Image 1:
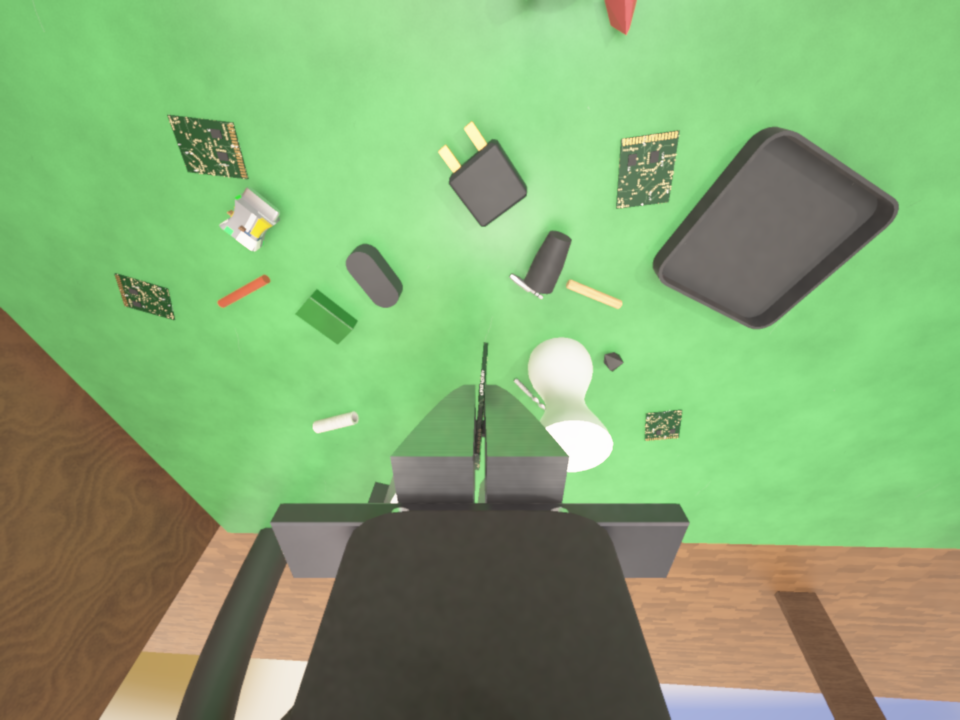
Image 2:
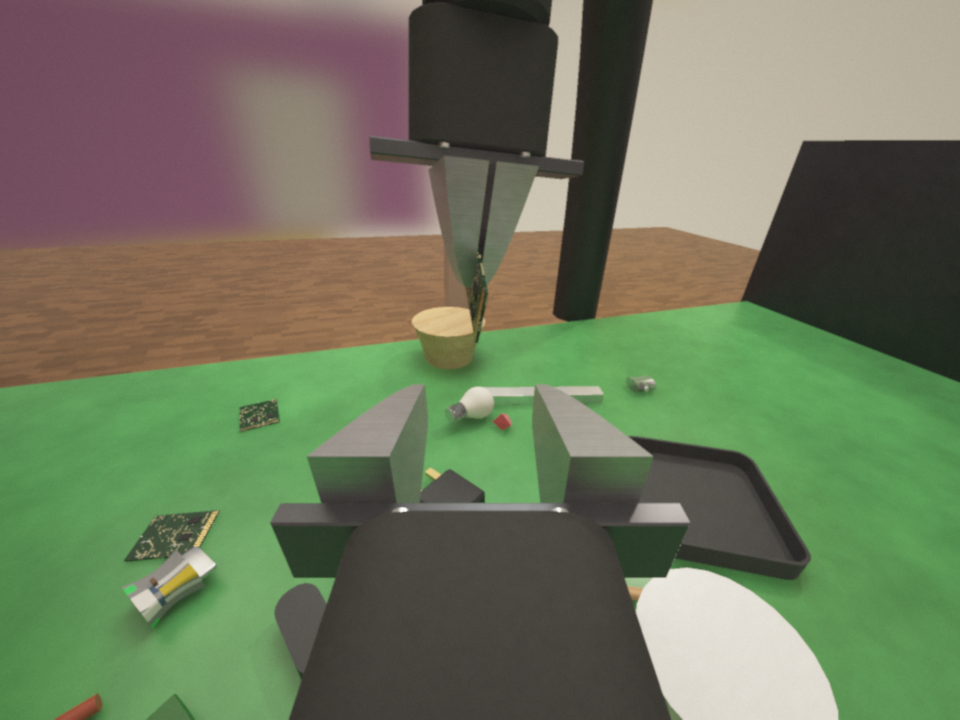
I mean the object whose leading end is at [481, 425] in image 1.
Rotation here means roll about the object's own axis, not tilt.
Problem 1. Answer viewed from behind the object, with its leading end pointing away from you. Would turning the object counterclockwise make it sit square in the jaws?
yes
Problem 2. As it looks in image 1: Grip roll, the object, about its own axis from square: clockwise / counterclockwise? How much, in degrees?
clockwise, 5 degrees
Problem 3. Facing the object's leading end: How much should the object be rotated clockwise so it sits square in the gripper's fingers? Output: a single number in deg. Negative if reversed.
+5
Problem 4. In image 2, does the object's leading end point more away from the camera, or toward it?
toward
